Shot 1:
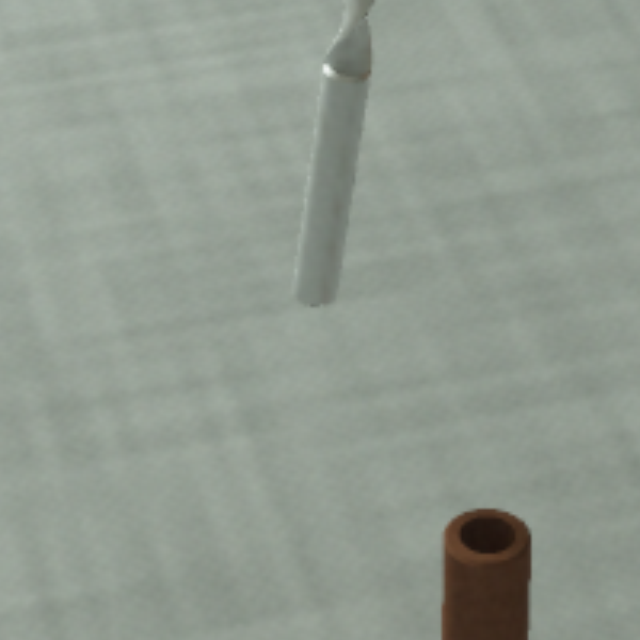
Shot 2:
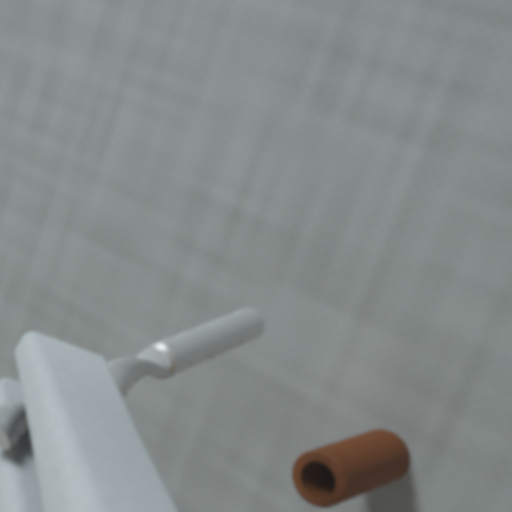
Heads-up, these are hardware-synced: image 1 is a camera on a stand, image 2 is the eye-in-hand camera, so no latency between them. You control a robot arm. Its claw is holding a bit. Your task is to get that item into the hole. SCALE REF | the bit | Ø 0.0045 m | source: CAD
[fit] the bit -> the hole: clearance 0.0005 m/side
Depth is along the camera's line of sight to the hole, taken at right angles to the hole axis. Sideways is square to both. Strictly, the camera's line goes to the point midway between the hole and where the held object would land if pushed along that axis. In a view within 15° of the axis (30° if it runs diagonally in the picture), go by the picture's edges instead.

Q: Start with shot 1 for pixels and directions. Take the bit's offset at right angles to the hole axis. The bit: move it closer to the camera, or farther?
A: Closer
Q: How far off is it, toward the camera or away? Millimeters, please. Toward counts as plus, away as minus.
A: -17.9 mm
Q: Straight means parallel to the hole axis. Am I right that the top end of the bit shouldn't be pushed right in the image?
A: Yes
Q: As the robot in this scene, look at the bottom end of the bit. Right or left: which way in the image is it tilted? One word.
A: left
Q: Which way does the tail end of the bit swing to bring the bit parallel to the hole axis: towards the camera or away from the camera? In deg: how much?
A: 1° away
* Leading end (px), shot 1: (314, 295)
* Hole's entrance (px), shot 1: (487, 534)
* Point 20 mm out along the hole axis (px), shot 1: (490, 374)
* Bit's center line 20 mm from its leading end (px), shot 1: (338, 131)
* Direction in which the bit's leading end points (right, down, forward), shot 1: [-0.13, 0.78, 0.61]
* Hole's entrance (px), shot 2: (317, 479)
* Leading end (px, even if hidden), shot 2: (250, 323)
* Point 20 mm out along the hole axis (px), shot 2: (250, 504)
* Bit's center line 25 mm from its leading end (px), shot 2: (167, 358)
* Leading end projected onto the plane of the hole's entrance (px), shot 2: (303, 315)
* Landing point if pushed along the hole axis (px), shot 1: (317, 418)
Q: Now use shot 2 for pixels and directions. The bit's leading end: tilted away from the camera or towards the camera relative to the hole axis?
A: Away
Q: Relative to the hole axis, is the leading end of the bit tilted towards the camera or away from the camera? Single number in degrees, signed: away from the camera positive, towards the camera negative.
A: 3
